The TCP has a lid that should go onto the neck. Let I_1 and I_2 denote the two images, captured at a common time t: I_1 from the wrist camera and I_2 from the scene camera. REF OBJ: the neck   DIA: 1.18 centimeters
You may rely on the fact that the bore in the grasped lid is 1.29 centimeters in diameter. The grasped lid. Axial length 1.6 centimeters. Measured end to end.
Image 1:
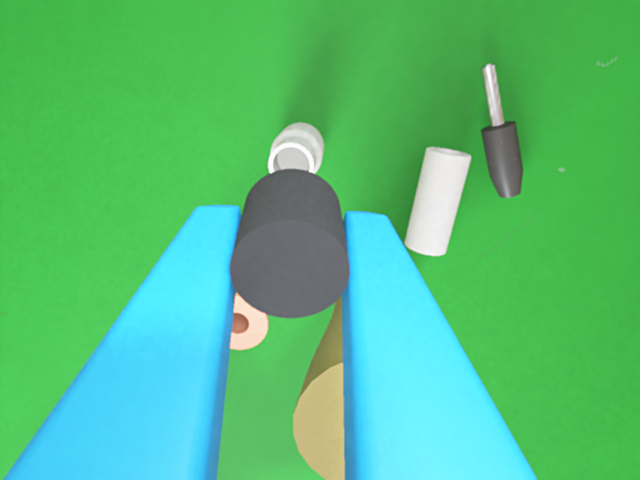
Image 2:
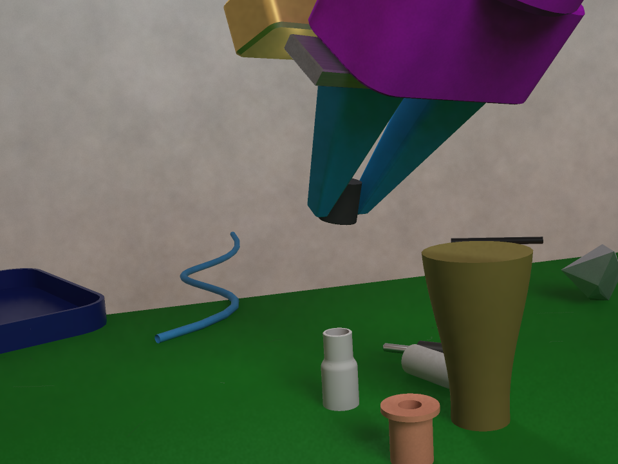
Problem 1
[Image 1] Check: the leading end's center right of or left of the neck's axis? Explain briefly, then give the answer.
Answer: Leading end at [292, 212], neck at [291, 165]
Gap along the axis ≈ 44.9 mm
Pushed straight on, it lands at [309, 159]
Its miss has a component of 18.7 px right
Scale that way ≈ 3.91 px/mm
Offset = 18.7 / 3.91 = 4.8 mm
=> right
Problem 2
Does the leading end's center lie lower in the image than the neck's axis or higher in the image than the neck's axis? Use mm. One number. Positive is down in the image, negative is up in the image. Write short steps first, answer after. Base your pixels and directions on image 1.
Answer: Leading end at [292, 212], neck at [291, 165]
Gap along the axis ≈ 44.9 mm
Pushed straight on, it lands at [309, 159]
Its miss has a component of 6.0 px up in the image
Scale that way ≈ 3.9 px/mm
Offset = 6.0 / 3.9 = 1.5 mm
=> -1.5
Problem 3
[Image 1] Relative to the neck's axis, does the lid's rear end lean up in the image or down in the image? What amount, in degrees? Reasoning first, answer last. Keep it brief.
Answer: Leading end at [292, 212]
10 mm back along its center line: [291, 246]
If it were straight, that would be at [285, 234]
The difference has a component of 12.3 px down in the image
At about 6.68 px/mm, that's 12.3 / 6.68 = 1.8 mm
Its rear end leans asin(1.8 / 10) = 10° that way, so its leading end points up in the image
=> 10° down
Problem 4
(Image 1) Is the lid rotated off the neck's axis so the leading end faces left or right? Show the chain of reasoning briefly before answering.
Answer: Leading end at [292, 212]
10 mm back along its center line: [291, 246]
If it were straight, that would be at [285, 234]
The difference has a component of 5.1 px right
At about 7.14 px/mm, that's 5.1 / 7.14 = 0.7 mm
Its rear end leans asin(0.7 / 10) = 4° that way, so its leading end points left
=> left
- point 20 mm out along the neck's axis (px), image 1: [281, 184]
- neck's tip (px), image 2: [337, 331]
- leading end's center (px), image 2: [337, 220]
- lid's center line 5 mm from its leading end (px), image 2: [338, 207]
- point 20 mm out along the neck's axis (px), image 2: [334, 283]
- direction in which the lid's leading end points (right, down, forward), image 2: [-0.12, 0.96, 0.25]
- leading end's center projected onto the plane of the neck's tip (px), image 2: [342, 328]
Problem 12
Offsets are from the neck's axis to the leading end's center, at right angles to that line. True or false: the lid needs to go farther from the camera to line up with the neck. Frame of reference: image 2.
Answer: False
